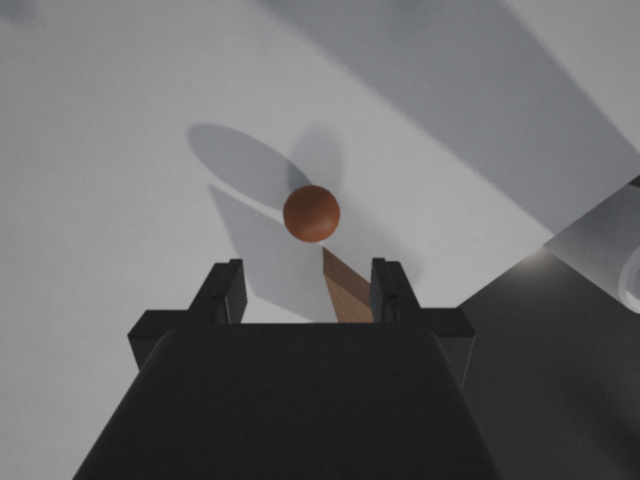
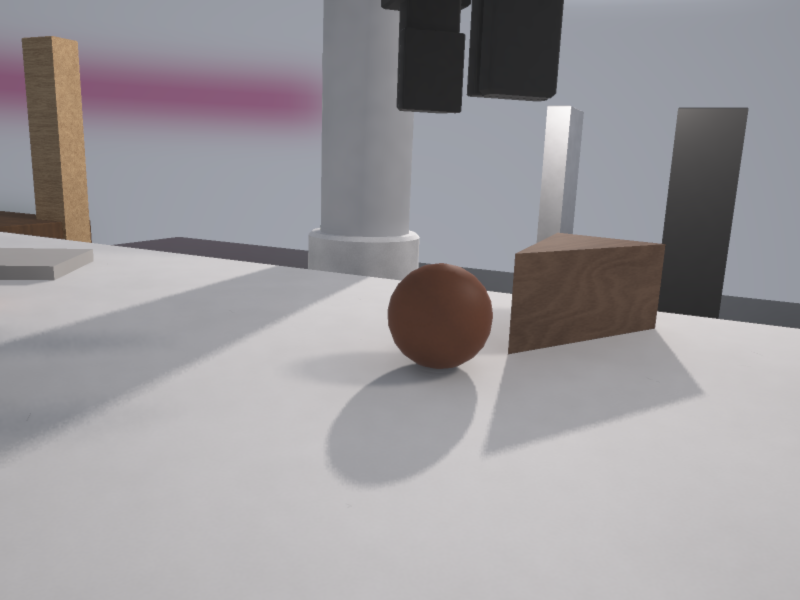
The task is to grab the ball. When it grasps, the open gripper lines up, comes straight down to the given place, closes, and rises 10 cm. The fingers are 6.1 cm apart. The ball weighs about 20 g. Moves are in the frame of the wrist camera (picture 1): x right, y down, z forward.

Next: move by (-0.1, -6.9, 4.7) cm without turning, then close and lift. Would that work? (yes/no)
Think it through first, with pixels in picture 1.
Open fingertips: (261, 163) and (357, 162)
Their height above the table: 2.6 cm
Way in: clear.
Between the pads: nothing. They close 0.6 cm to the side of it.
Answer: no

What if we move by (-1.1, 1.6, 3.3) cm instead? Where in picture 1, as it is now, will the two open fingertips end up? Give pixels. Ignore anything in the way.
(239, 300) and (342, 299)

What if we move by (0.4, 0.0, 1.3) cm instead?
(258, 278) and (373, 277)

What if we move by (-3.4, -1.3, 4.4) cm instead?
(207, 250) and (305, 249)

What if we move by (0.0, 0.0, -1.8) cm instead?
(236, 286) and (376, 285)
